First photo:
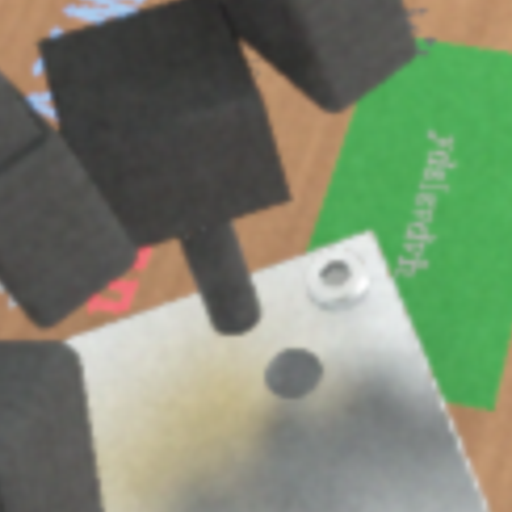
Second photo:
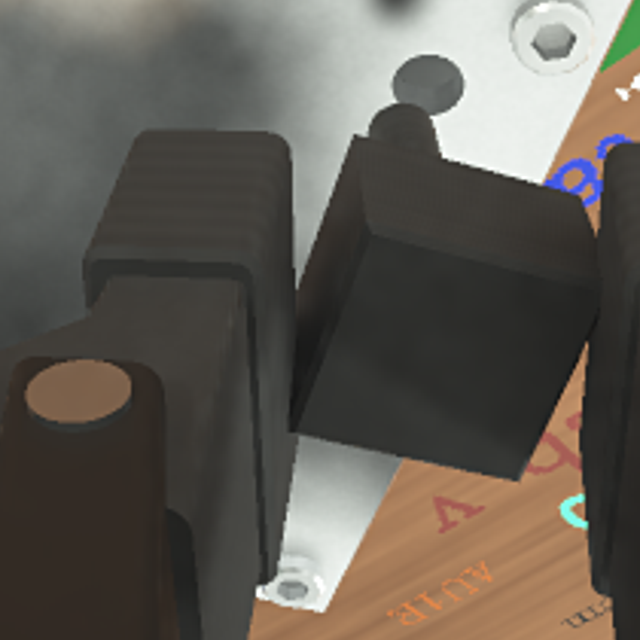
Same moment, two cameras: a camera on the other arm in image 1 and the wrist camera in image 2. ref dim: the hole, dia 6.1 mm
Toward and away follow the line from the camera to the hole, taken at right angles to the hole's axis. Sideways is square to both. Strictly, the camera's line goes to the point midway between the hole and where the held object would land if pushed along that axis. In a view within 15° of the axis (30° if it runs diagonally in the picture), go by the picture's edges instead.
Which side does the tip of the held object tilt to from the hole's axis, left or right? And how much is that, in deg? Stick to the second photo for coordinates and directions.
left, 5°
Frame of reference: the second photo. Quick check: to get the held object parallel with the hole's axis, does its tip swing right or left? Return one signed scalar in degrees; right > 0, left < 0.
5
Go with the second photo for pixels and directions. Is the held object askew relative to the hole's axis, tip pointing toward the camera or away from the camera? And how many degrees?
away, 7°
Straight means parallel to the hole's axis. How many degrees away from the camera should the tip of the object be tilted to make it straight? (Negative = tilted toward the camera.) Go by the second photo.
-7°
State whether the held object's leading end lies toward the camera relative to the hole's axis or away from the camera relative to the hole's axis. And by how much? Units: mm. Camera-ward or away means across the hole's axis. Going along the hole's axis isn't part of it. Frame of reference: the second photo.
toward, 3 mm
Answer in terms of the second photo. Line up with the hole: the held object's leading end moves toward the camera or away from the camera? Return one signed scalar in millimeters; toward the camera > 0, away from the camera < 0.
-3
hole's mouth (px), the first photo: (293, 373)
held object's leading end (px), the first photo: (236, 315)
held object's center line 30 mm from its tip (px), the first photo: (147, 73)
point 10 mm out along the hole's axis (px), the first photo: (273, 322)
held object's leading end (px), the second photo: (401, 133)
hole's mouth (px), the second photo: (428, 85)
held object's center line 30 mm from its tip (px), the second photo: (447, 357)
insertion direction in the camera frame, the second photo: [0.00, -0.57, 0.82]
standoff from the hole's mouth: 11 mm
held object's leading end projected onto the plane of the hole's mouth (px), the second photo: (399, 60)
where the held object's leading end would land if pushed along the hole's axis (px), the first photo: (261, 371)
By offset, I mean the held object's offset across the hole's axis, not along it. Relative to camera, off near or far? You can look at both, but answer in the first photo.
Far
